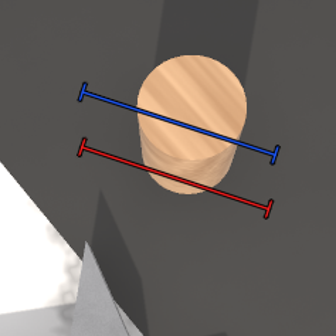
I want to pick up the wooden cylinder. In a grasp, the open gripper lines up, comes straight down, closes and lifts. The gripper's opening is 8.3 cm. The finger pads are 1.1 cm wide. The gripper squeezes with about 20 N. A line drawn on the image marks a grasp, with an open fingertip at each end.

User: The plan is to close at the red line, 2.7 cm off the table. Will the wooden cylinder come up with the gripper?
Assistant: No
